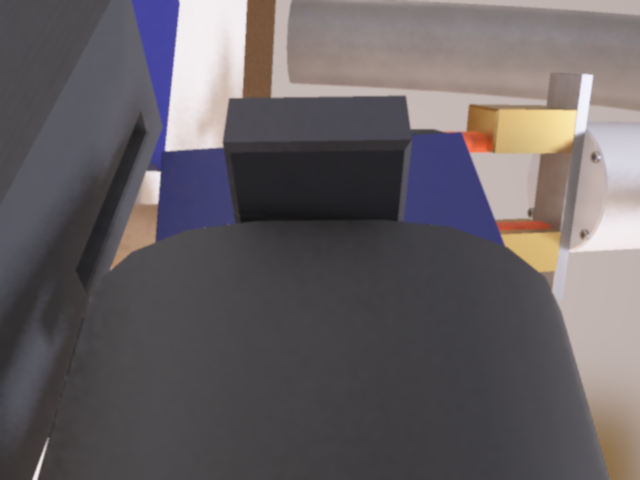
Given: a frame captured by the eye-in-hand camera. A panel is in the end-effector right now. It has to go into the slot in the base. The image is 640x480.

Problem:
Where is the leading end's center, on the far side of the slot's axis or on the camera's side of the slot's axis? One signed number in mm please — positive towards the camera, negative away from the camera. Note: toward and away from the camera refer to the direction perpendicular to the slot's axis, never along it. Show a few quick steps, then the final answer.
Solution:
Leading end at (158, 243), slot at (117, 192)
Gap along the axis ≈ 14.0 mm
Pushed straight in, it lands at (84, 239)
Its miss has a component of 29.8 px towards the camera
Scale that way ≈ 1.98 px/mm
Offset = 29.8 / 1.98 = 15.1 mm
Final answer: +15.1
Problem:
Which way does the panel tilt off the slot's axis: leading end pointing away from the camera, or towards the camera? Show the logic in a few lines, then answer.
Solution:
If it were straight, the panel would be seen about 73° from end-on
It's seen about 81° from end-on
Its tail end leans 81 - 73 = 8° away from the camera, so its leading end points towards the camera
Final answer: Towards
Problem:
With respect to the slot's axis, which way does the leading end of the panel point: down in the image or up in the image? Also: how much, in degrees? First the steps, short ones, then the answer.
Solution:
Leading end at (158, 243)
50 mm back along its center line: (424, 224)
If it were straight, that would be at (430, 260)
The difference has a component of 35.6 px up in the image
At about 5.4 px/mm, that's 35.6 / 5.4 = 6.6 mm
Its tail end leans asin(6.6 / 50) = 8° that way, so its leading end points down in the image
Final answer: Down, 8°
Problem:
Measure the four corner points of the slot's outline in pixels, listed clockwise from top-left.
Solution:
(142, 108), (148, 131), (87, 291), (77, 269)
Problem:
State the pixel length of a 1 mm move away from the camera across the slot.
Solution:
1.8
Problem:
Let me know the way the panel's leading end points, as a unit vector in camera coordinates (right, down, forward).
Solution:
[-0.99, 0.07, -0.07]
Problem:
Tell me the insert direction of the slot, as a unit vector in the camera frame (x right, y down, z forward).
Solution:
[-1.00, -0.06, 0.07]
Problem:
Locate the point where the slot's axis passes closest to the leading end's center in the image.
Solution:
(183, 196)
